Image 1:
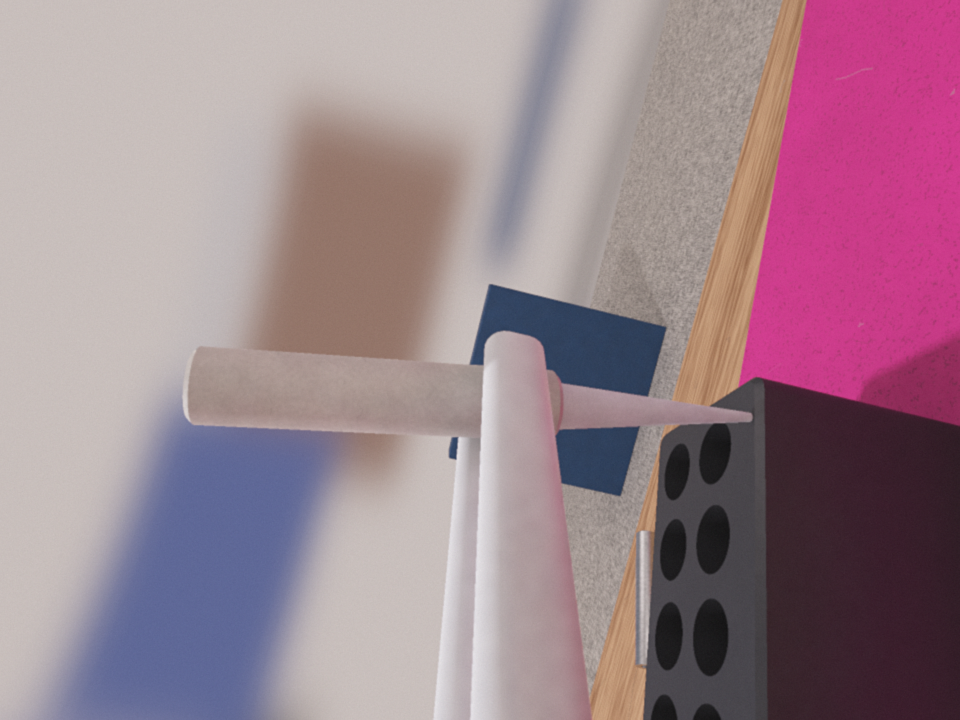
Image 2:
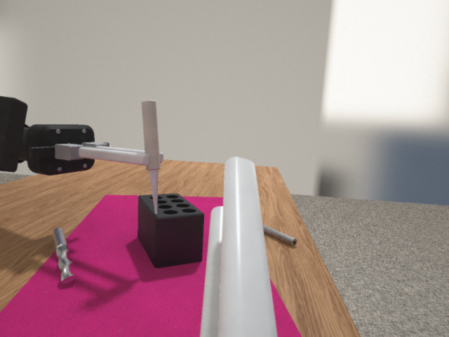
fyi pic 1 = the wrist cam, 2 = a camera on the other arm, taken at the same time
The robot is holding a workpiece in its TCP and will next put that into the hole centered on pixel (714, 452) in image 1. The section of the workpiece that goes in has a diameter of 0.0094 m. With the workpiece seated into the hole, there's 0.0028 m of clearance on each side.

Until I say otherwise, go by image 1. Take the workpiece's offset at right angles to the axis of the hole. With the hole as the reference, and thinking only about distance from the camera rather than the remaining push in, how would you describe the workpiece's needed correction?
Further from the camera
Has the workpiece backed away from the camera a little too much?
No
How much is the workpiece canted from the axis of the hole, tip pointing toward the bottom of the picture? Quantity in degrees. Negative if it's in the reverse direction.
-9
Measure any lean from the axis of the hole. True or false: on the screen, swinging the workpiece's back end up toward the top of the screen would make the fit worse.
False
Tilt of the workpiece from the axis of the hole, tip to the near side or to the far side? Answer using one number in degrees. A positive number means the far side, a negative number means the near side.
7
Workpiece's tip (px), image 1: (749, 417)
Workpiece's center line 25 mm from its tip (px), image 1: (640, 410)
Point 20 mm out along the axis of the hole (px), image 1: (632, 433)
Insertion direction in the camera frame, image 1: [0.97, 0.23, 0.08]
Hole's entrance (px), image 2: (170, 212)
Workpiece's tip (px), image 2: (156, 214)
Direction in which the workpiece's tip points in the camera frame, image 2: [0.07, 1.00, 0.00]
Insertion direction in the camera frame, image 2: [-0.05, 0.99, 0.16]
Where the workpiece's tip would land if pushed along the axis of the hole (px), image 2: (156, 214)
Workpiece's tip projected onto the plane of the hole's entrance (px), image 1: (751, 417)
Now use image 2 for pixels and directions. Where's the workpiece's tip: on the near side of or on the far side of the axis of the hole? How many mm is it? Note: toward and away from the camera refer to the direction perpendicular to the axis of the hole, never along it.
7.8 mm to the near side
